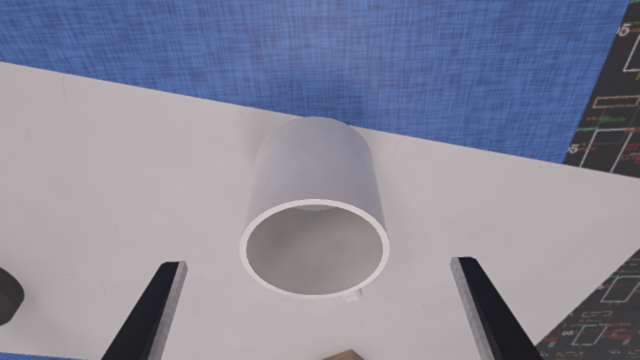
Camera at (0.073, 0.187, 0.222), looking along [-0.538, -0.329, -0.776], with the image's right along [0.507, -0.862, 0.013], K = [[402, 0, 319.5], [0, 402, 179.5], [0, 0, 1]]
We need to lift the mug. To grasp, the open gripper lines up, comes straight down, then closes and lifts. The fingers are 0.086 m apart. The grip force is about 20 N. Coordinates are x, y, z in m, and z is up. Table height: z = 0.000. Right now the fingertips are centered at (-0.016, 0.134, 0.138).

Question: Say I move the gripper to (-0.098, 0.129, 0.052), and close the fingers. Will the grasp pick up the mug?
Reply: Yes.

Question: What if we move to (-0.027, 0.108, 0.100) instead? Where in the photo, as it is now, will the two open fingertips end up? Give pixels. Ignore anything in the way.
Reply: (256, 227) and (454, 224)

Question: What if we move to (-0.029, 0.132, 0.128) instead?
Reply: (187, 264) and (422, 261)

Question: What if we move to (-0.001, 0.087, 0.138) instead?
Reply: (332, 282) and (581, 278)
